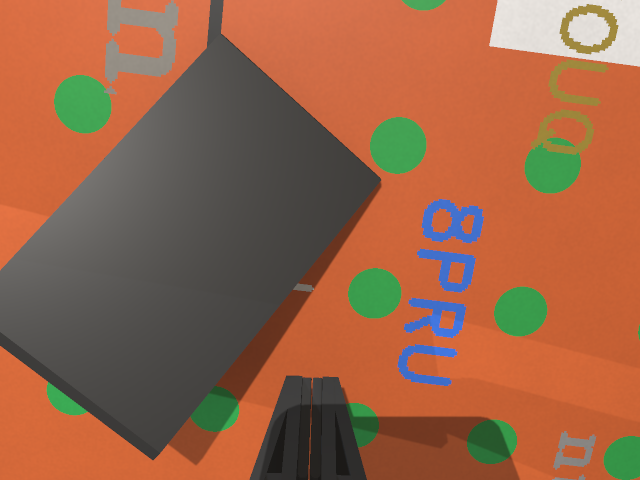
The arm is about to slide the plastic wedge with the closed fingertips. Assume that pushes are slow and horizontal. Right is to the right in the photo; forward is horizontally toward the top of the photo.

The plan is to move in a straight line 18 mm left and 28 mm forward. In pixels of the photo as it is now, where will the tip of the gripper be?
(210, 255)

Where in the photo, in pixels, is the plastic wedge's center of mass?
(166, 265)

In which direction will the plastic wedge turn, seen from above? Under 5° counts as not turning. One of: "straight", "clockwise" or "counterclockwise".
counterclockwise

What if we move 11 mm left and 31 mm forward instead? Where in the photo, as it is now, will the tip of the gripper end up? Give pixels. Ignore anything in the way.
(249, 240)

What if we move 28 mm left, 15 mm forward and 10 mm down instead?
(172, 304)
